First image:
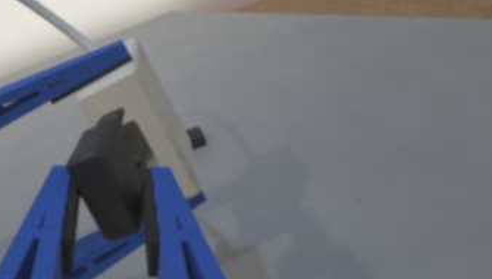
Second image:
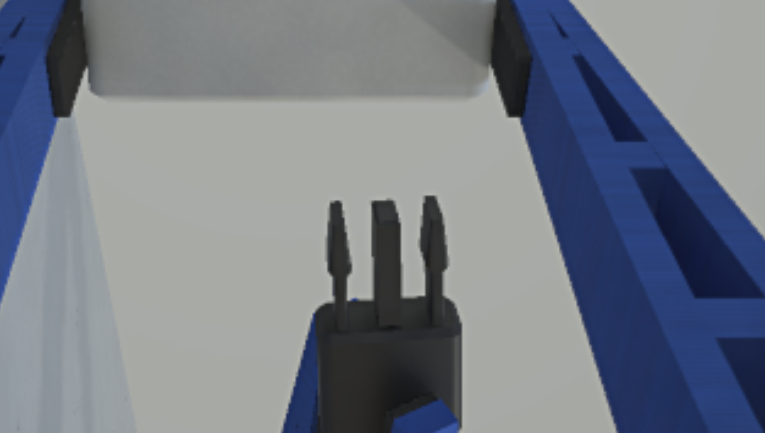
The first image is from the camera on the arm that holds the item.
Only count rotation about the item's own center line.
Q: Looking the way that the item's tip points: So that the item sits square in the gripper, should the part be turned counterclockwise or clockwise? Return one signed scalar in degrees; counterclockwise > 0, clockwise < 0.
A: -27.1

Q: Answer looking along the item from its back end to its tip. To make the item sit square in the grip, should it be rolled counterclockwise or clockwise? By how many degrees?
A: clockwise, 27.1°

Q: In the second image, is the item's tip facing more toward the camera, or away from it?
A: toward

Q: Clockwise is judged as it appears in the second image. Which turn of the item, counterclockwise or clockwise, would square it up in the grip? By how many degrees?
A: counterclockwise, 27.1°
